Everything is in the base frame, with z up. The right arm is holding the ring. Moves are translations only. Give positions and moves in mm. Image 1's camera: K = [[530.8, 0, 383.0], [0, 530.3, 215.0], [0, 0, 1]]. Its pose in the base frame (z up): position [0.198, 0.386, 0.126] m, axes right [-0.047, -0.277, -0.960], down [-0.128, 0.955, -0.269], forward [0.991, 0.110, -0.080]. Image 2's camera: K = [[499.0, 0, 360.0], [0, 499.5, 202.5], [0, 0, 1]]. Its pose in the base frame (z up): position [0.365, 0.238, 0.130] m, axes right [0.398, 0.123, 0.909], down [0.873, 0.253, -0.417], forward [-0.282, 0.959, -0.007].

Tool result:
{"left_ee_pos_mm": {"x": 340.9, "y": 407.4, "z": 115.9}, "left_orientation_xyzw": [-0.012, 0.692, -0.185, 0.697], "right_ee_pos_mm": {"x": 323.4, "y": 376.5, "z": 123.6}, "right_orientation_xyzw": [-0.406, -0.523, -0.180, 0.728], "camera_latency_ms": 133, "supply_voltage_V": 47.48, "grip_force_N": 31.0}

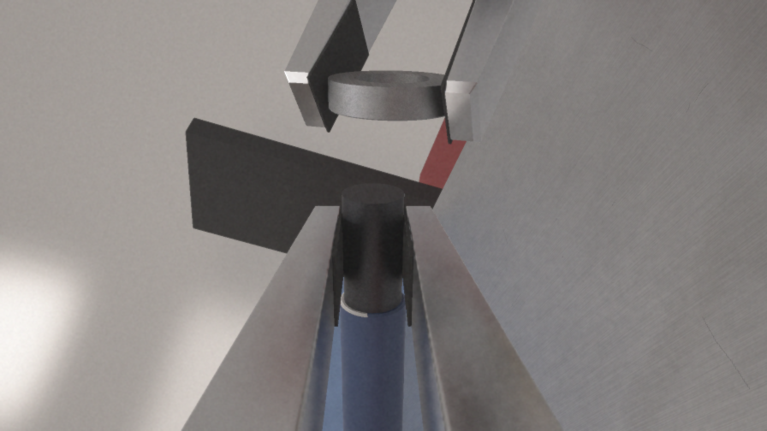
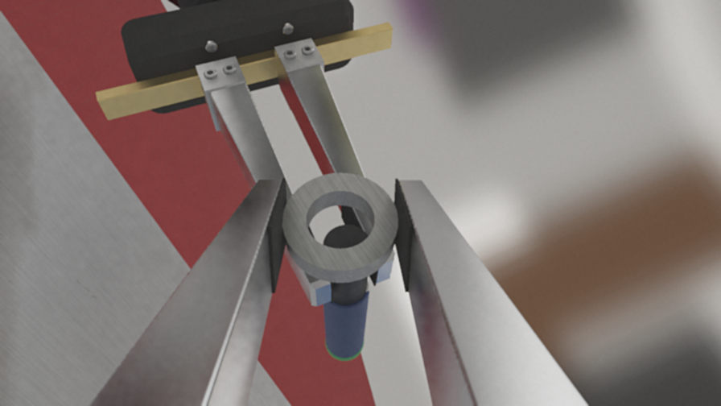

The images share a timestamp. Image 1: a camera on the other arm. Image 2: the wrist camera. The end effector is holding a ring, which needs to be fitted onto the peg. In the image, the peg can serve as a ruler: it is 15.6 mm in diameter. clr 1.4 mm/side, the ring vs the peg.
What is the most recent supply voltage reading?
47.48 V
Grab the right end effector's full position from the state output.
{"x": 323.4, "y": 376.5, "z": 123.6}
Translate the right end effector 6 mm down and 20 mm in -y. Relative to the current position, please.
{"x": 0.0, "y": -20.0, "z": -6.0}
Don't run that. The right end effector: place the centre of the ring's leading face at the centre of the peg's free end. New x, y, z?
{"x": 322.6, "y": 397.8, "z": 122.4}
